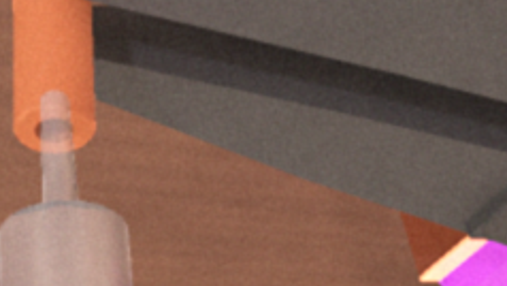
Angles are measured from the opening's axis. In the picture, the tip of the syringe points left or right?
left
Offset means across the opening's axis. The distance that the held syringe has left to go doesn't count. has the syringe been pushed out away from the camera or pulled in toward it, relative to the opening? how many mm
pulled in toward the camera, 8.3 mm
